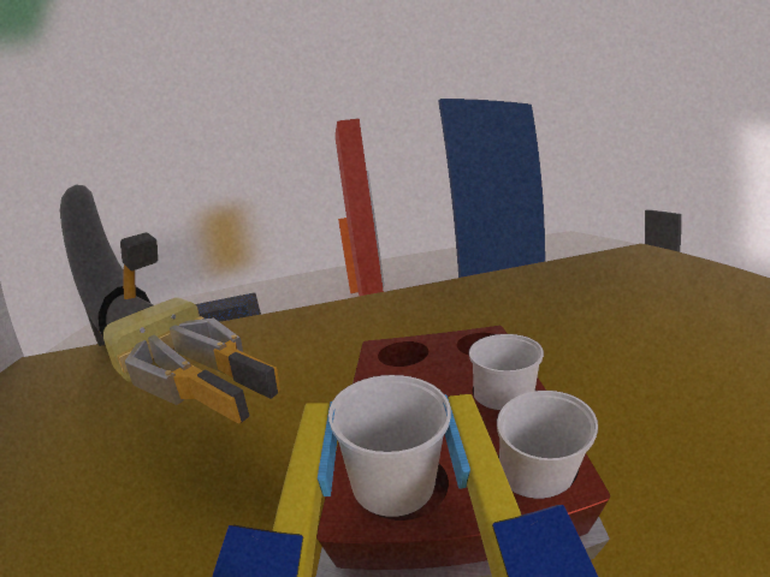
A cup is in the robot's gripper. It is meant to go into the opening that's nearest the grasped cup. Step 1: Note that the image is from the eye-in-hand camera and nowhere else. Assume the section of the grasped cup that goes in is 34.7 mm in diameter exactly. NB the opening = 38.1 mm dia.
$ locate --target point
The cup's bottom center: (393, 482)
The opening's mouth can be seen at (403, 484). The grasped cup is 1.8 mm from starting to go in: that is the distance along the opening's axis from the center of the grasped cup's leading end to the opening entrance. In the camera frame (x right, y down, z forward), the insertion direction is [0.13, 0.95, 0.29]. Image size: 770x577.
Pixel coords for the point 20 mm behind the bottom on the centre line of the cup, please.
(391, 453)
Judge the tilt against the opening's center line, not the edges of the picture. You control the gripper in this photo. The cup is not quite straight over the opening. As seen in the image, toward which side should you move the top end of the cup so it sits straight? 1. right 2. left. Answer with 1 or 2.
2
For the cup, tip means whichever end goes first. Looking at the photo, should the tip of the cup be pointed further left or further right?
It should be pointed further right.
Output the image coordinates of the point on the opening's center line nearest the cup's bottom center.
(403, 481)
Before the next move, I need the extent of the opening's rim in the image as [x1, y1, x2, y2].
[359, 452, 448, 520]
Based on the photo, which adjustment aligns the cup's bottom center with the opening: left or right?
right
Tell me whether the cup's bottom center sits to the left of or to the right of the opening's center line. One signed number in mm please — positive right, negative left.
-4
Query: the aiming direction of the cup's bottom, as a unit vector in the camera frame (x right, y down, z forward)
[0.04, 0.95, 0.32]
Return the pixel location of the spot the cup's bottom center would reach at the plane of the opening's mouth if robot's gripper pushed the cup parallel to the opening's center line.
(393, 485)
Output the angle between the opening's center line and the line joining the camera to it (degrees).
37.1
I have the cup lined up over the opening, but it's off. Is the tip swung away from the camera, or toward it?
Away from the camera.
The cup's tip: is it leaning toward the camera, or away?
away
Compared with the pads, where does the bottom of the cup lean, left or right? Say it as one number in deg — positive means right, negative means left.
0.0
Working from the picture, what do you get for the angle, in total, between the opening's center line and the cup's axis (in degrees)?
5.3
